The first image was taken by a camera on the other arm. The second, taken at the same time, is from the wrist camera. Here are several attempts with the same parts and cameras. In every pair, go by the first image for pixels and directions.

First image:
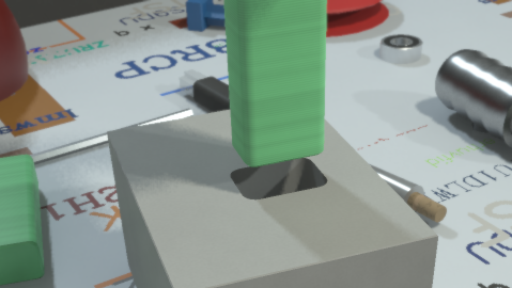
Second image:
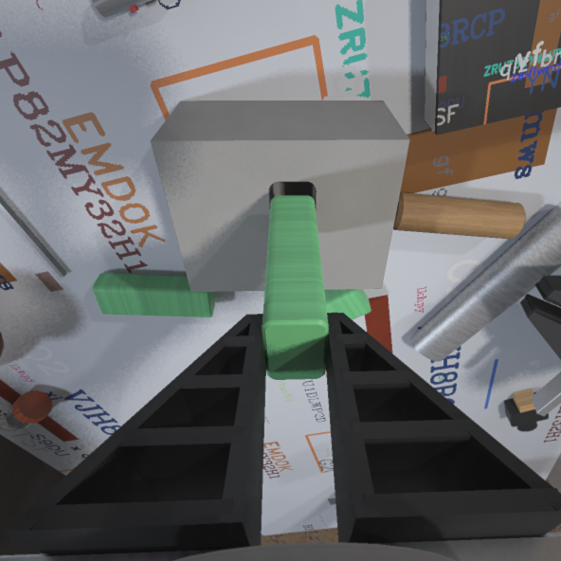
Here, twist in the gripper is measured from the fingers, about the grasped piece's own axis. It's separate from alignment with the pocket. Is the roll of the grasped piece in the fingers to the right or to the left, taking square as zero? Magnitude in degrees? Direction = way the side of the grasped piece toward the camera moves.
0°
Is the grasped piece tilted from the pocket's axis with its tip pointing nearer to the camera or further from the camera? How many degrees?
0°
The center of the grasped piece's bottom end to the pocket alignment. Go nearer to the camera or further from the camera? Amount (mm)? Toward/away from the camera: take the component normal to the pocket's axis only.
0.0 mm

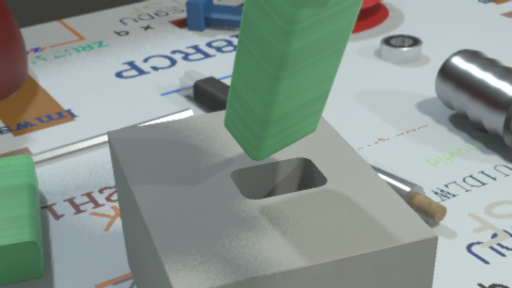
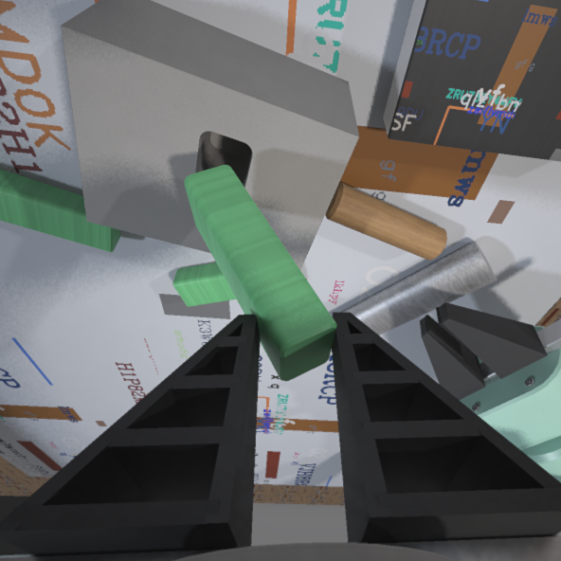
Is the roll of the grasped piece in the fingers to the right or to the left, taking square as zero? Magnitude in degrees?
2° left
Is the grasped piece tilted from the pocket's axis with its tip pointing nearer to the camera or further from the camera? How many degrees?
29° further
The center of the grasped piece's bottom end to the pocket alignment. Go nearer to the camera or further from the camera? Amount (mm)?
0.4 mm nearer
